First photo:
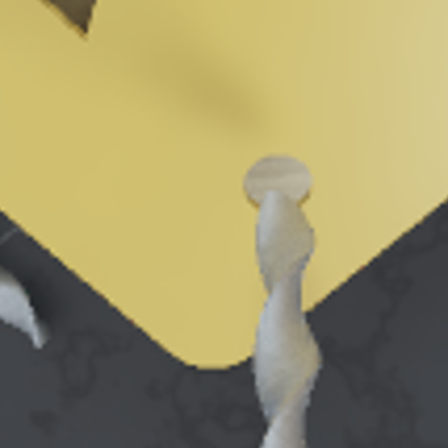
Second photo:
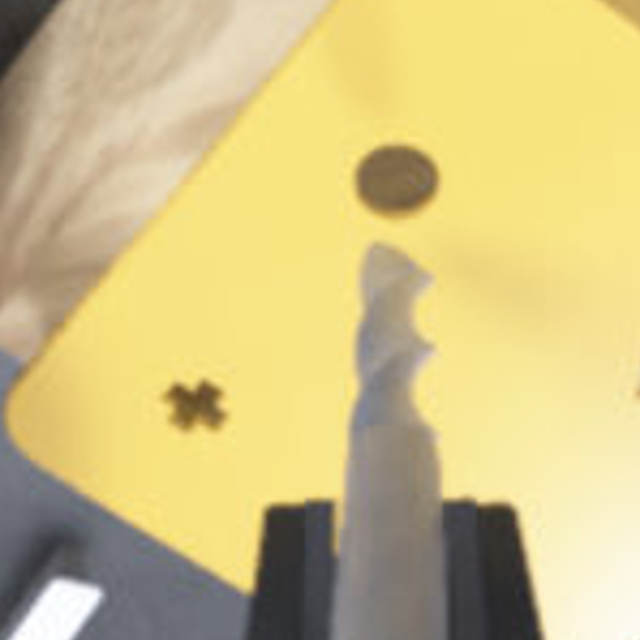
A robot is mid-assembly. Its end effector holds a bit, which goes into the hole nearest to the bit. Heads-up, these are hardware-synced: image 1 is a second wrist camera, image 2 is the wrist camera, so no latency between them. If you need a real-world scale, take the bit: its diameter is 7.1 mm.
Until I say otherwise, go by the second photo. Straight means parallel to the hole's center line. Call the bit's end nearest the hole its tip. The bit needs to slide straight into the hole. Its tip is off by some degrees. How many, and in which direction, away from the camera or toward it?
11 degrees, away from the camera.
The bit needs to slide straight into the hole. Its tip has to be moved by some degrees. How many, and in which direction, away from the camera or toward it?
11 degrees, toward the camera.
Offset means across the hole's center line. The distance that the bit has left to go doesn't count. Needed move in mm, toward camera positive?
3.3 mm
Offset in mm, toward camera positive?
-3.3 mm
